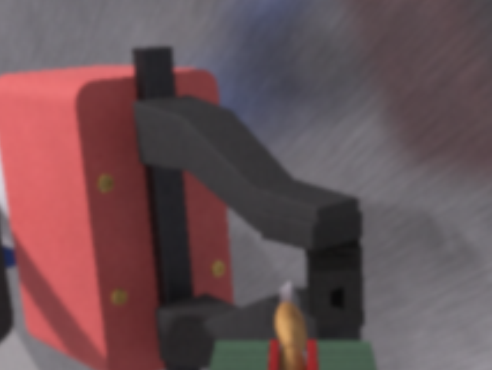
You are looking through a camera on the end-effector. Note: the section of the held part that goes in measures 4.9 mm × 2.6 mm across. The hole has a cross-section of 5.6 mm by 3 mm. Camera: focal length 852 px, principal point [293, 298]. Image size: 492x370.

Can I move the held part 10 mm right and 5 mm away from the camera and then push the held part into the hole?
No. Swing the held part's rear end 4° toward the camera, pivoting on its tip. Roll it 21° clockwise, as seen from its rear end. Then make that move, and slide it straight in.

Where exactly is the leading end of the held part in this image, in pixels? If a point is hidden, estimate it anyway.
[289, 292]

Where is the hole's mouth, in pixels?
[337, 298]

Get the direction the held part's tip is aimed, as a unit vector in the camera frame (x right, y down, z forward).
[-0.02, -0.38, 0.92]

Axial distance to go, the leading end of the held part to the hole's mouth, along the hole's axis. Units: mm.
9 mm

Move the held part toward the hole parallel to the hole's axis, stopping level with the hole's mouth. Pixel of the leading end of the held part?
[289, 279]
